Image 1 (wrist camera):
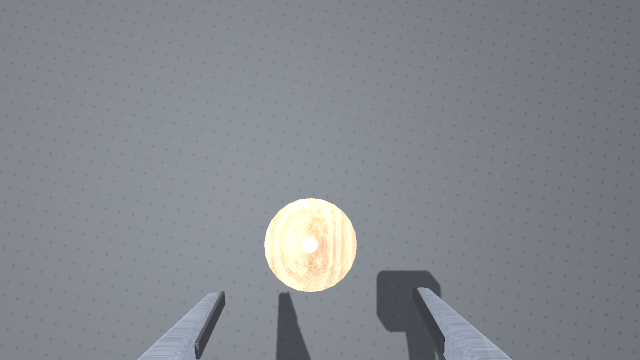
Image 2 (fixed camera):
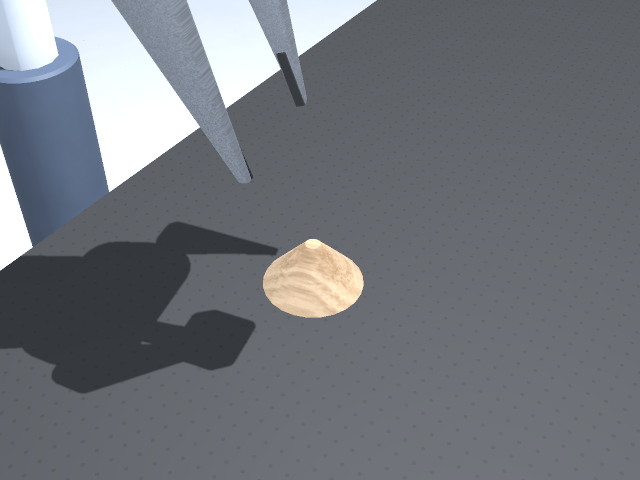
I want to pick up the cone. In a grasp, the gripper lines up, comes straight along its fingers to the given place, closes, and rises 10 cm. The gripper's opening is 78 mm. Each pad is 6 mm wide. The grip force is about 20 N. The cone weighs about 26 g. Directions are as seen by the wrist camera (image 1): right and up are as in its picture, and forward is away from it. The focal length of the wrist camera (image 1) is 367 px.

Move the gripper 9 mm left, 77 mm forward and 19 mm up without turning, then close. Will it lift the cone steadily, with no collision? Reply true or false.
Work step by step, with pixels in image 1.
Open fingertips: (242, 228) and (366, 225)
Their height above the table: 36 mm
Way in: clear.
Between the pads: nothing. They close 8 mm to the side of it.
Answer: false
